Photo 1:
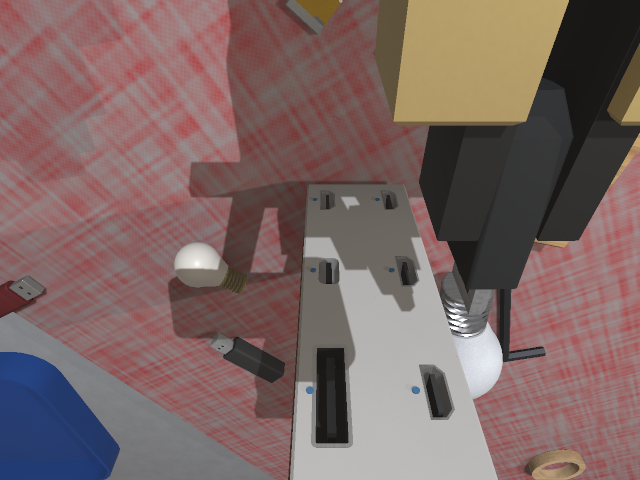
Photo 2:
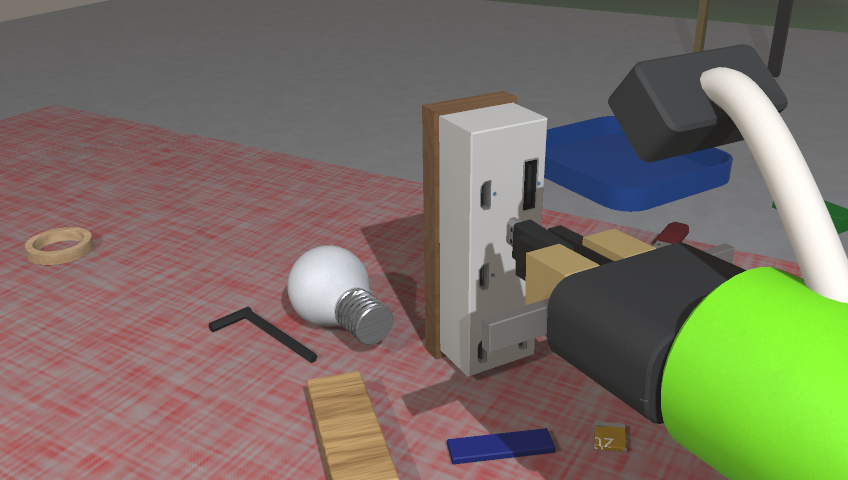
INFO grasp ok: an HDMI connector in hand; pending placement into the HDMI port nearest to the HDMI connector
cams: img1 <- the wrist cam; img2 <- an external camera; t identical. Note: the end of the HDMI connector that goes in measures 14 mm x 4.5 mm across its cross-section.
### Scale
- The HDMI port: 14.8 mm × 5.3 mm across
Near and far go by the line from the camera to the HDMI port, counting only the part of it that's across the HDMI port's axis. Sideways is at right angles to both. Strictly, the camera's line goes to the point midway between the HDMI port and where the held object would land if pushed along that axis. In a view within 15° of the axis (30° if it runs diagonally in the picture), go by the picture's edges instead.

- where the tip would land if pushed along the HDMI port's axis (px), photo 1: (445, 367)
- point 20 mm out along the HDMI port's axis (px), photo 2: (507, 209)
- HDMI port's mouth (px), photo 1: (437, 390)
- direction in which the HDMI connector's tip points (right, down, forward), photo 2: [-0.50, -0.39, 0.77]
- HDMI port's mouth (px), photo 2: (485, 195)

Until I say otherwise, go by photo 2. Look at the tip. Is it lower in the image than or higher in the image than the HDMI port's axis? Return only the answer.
lower

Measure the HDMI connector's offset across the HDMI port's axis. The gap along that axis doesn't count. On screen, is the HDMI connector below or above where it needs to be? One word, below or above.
below
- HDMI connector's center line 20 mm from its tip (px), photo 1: (490, 218)
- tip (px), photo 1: (469, 292)
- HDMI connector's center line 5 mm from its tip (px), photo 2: (516, 235)

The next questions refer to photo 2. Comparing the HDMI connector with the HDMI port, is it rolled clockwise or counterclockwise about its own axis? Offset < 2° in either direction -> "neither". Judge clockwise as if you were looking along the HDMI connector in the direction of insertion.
neither
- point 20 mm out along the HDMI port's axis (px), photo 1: (452, 340)
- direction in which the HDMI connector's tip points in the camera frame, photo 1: [0.02, 0.79, 0.61]
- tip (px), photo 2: (509, 231)
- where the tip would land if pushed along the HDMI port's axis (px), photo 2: (478, 210)
